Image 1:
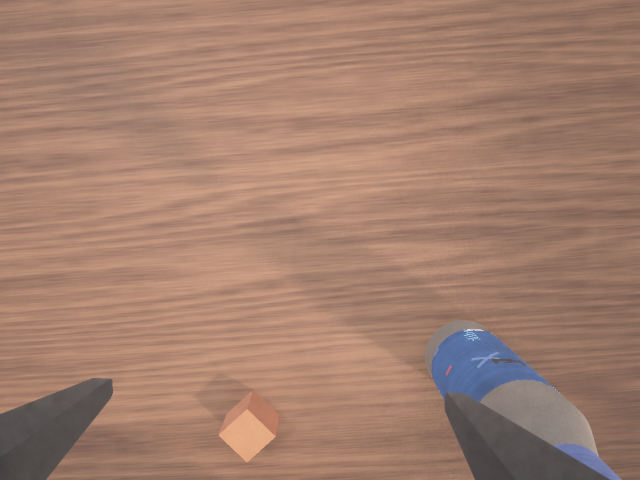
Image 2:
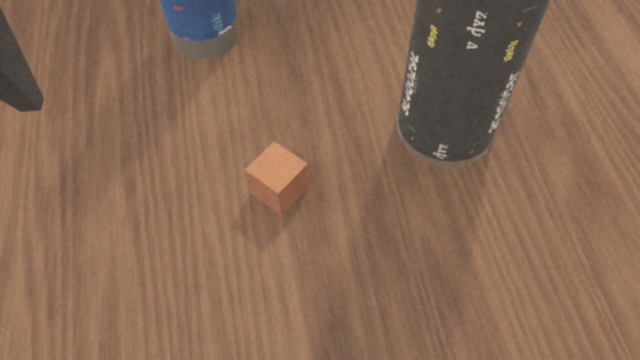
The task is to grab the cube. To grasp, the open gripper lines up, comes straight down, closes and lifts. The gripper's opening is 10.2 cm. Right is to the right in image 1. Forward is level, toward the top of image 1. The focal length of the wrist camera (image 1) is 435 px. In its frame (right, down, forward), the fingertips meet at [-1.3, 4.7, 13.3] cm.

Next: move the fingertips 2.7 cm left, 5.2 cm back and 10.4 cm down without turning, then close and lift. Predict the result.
A finger catches its edge, and pushes it aside.

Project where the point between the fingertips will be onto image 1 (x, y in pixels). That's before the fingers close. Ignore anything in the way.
[248, 391]

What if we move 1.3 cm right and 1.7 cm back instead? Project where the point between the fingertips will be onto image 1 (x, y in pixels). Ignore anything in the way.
[321, 443]

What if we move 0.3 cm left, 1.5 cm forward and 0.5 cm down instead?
[269, 339]

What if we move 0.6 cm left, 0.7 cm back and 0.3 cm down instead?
[260, 408]

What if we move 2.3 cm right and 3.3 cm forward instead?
[356, 288]

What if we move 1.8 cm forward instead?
[278, 335]

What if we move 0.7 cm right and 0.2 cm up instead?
[302, 395]

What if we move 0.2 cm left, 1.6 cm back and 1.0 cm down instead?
[276, 423]
